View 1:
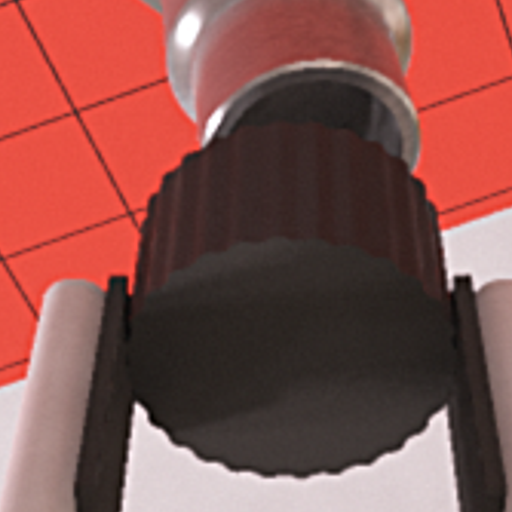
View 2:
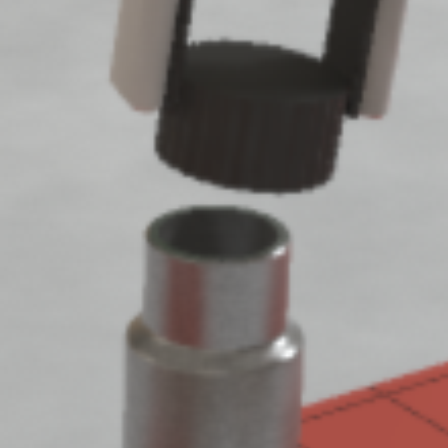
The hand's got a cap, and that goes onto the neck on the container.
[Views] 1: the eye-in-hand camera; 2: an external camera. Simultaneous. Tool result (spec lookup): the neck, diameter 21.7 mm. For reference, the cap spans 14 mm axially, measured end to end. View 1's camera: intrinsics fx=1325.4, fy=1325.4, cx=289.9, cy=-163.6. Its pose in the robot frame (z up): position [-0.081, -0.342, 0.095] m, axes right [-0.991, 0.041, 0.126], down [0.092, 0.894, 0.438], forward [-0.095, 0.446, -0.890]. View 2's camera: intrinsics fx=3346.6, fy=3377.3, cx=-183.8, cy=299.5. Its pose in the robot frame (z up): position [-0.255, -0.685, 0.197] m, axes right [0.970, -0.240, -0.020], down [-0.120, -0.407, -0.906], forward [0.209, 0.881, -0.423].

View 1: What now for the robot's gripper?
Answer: Swing the cap's rear end 7° right, pivoting on its leading end. Move the cap 4 mm right and 1 mm farther from the camera. Then push it straight on.
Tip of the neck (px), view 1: (312, 155)
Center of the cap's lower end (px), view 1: (290, 241)
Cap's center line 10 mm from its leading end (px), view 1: (290, 328)
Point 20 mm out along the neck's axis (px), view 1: (346, 311)
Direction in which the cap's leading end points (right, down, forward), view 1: [0.00, -0.44, 0.90]
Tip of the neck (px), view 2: (218, 232)
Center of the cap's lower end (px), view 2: (243, 159)
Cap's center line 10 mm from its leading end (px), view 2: (254, 95)
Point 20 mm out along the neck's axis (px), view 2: (222, 106)
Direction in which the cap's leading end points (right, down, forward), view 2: [-0.10, 0.91, 0.40]
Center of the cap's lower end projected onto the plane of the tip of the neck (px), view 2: (241, 230)
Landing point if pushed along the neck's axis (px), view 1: (276, 157)

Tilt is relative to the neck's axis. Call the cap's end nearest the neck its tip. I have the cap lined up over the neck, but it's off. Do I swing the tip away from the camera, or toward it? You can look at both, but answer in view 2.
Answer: Away from the camera.
